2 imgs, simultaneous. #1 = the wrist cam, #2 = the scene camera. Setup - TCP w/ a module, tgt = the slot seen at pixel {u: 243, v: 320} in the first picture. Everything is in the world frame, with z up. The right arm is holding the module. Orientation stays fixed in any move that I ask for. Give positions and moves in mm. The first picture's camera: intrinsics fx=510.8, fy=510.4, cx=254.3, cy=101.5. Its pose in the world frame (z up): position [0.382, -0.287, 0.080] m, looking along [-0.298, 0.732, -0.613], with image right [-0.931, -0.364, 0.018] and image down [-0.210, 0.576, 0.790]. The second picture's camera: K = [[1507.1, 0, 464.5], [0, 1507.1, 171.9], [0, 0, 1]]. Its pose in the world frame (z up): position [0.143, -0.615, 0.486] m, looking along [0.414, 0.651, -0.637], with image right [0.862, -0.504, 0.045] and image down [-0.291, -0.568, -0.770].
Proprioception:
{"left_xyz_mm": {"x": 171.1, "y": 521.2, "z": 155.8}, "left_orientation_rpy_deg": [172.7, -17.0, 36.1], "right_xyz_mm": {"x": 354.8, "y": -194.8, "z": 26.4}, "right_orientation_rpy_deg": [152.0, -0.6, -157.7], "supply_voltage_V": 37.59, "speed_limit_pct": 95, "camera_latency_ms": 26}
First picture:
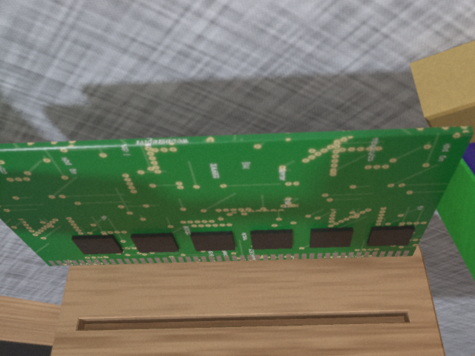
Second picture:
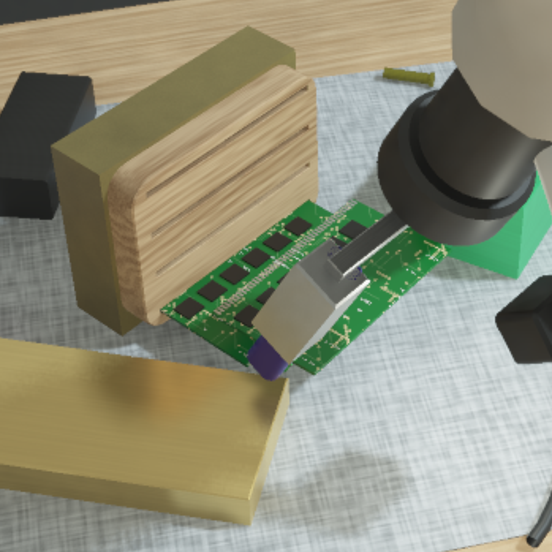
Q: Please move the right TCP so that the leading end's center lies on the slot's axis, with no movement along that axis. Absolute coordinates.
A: {"x": 352.0, "y": -195.9, "z": 35.2}

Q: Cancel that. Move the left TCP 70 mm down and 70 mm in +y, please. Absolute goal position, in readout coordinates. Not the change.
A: {"x": 171.1, "y": 591.2, "z": 85.8}

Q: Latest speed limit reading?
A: 95%
